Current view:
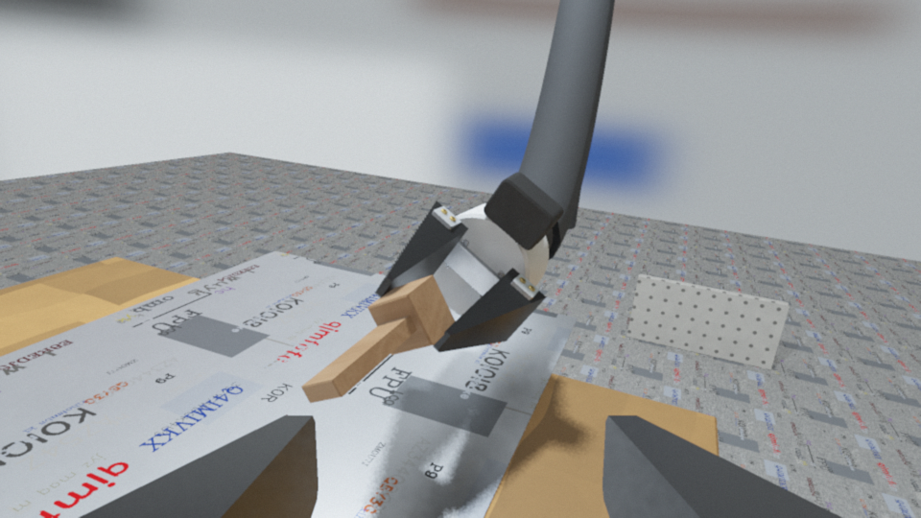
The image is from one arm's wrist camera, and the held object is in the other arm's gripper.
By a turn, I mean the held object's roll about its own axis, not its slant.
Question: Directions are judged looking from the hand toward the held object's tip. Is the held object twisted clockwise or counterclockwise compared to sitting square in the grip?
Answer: counterclockwise
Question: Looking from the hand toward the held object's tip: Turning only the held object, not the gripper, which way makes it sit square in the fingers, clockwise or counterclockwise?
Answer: clockwise
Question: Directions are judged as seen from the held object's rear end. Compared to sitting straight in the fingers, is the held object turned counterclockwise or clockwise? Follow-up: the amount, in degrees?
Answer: 29 degrees counterclockwise
